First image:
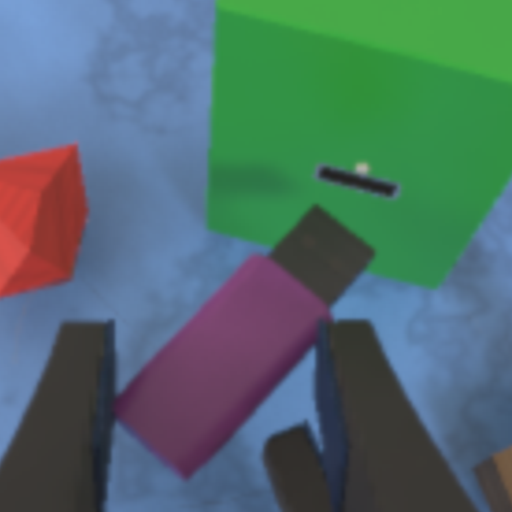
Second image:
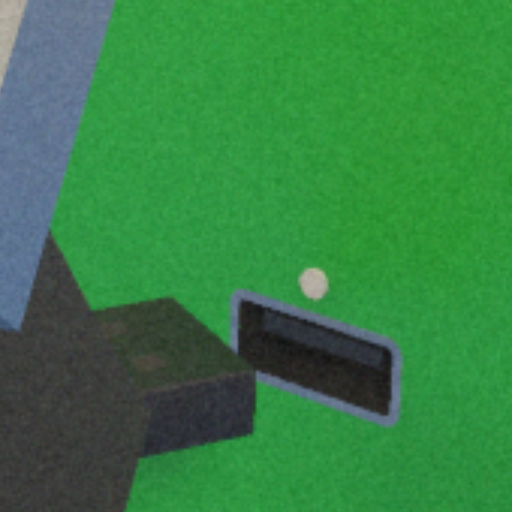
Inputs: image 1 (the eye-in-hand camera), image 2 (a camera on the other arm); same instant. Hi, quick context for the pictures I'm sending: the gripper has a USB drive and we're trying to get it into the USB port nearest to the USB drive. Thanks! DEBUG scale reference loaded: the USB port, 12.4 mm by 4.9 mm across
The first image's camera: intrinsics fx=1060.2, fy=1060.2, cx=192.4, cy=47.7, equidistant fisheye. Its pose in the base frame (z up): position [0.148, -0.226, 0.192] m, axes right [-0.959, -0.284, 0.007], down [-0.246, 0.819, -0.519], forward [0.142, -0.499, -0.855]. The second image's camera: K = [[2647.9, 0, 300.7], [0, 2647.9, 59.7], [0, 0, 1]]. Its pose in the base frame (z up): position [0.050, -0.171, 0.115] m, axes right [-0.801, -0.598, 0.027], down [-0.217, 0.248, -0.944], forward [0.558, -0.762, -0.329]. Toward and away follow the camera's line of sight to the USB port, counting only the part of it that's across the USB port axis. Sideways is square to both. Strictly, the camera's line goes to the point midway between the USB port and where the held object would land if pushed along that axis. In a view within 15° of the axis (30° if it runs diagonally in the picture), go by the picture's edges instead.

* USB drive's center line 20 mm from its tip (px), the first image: (258, 327)
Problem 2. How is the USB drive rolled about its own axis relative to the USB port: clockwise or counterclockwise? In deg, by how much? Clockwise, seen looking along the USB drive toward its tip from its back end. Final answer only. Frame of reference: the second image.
0°
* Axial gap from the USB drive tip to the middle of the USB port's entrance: 10.3 mm
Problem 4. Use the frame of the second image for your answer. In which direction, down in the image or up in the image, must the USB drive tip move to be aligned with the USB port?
Down
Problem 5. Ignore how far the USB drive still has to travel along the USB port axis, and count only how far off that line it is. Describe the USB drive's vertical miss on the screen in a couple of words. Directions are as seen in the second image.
Too far up
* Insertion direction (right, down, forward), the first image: [0.28, -0.82, 0.50]
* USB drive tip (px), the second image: (213, 363)
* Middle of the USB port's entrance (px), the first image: (357, 181)
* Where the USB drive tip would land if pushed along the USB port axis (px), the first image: (359, 172)
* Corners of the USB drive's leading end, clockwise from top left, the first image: (315, 201), (377, 250), (372, 261), (312, 213)
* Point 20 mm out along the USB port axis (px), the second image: (113, 469)
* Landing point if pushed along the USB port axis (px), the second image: (312, 309)
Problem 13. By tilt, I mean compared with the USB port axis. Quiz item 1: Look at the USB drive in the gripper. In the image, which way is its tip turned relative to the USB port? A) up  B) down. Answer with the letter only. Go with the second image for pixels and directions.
B
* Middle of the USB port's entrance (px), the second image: (313, 356)
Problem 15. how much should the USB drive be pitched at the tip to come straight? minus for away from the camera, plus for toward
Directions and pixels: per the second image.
-20°
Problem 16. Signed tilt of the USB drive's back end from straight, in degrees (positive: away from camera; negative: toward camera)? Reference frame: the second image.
+20°
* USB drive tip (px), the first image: (344, 231)
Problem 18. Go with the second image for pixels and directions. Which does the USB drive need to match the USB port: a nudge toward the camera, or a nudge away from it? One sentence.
It needs a nudge away from the camera.
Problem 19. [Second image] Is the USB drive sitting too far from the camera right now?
No
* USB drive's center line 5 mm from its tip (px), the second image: (139, 377)
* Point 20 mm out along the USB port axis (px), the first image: (328, 297)
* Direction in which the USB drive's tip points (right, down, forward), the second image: [0.89, -0.13, 0.45]
